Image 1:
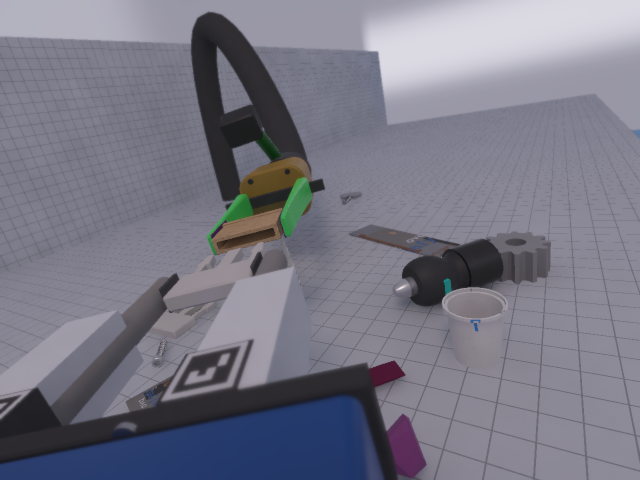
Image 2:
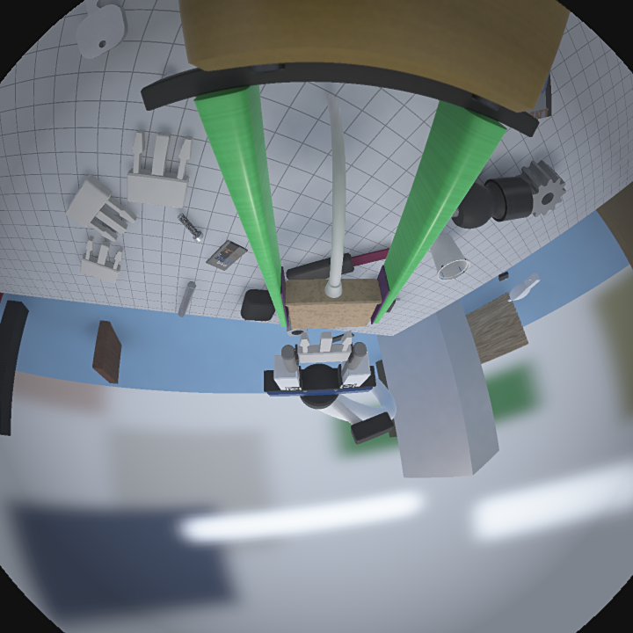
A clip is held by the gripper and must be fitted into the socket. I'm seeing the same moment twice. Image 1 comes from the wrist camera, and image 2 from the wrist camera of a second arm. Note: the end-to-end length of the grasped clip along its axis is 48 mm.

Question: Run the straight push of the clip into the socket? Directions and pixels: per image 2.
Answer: Yes. It's lined up and straight, so slide it straight in.
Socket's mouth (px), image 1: (245, 239)
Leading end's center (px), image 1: (236, 252)
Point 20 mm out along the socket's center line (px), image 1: (237, 251)
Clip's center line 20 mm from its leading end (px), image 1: (226, 267)
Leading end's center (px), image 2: (326, 335)
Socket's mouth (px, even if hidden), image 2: (329, 319)
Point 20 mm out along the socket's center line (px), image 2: (326, 333)
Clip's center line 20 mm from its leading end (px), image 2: (325, 346)
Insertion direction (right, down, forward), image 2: [0.03, -0.42, -0.91]
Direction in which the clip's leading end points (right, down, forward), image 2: [0.03, -0.42, -0.91]
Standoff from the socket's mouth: 22.2 mm
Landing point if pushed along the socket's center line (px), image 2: (329, 319)
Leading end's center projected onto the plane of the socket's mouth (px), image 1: (245, 239)
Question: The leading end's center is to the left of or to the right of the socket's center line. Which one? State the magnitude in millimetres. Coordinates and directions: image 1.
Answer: 0.0 mm
